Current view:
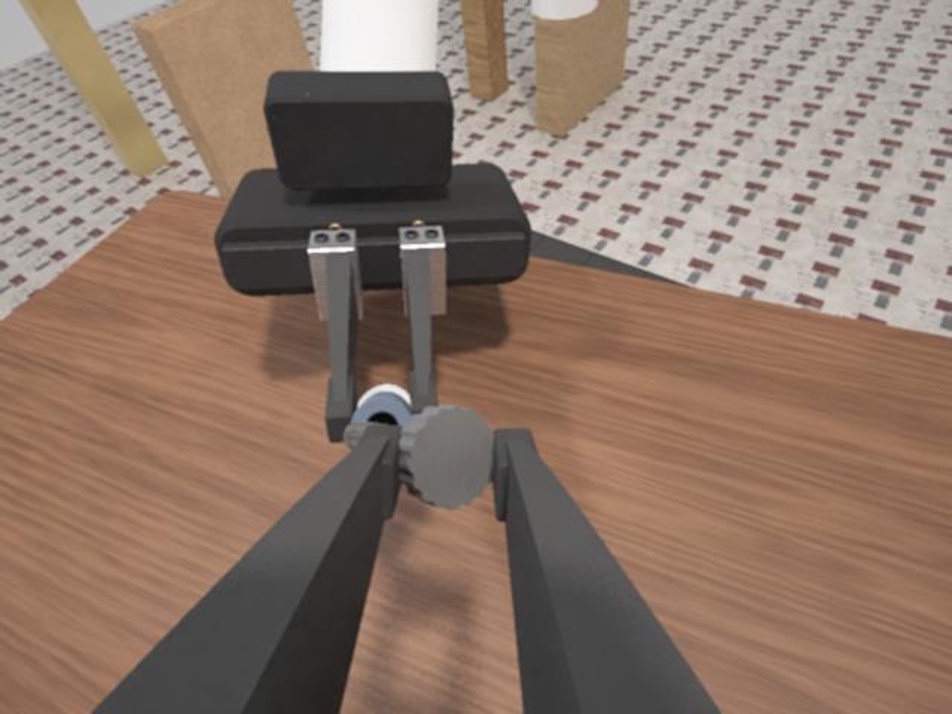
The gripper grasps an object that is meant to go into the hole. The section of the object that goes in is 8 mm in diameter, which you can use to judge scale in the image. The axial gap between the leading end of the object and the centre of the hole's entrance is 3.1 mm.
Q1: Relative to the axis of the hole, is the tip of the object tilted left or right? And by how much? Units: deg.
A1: 25.3° left
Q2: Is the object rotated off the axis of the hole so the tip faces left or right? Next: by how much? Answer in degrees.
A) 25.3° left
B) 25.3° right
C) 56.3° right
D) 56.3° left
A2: A
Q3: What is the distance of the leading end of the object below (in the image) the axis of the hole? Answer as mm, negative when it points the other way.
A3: 1.4
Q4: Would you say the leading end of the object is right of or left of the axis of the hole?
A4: left
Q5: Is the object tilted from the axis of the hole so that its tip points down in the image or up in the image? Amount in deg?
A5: 1.8° down
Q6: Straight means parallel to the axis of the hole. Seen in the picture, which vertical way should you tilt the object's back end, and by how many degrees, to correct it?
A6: Down, 1.8°
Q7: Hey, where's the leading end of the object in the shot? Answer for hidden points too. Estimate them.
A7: (357, 435)
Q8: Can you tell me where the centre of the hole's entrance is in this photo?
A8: (382, 428)
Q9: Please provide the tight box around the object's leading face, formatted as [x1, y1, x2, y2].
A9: [343, 420, 371, 450]
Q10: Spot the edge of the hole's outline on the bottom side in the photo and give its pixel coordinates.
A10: (382, 445)
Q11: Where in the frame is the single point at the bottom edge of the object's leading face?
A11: (357, 450)
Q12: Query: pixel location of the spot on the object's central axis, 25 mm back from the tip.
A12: (398, 444)
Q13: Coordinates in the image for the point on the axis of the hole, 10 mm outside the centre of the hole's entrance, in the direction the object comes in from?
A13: (380, 433)
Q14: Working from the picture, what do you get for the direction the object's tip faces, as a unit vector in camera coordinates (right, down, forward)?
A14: [-0.54, 0.04, 0.84]
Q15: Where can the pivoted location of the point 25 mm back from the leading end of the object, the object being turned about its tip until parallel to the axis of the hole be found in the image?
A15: (348, 450)
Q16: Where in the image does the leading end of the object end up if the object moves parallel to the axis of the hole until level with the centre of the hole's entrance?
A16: (358, 434)
